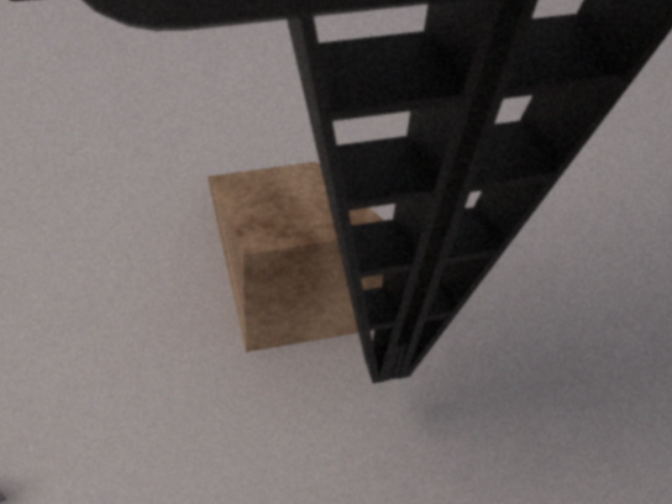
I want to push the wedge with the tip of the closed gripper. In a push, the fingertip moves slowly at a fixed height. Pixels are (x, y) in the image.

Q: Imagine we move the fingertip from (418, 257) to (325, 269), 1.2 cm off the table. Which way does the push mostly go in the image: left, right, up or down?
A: left

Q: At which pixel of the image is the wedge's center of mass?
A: (293, 243)

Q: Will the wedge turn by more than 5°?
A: Yes
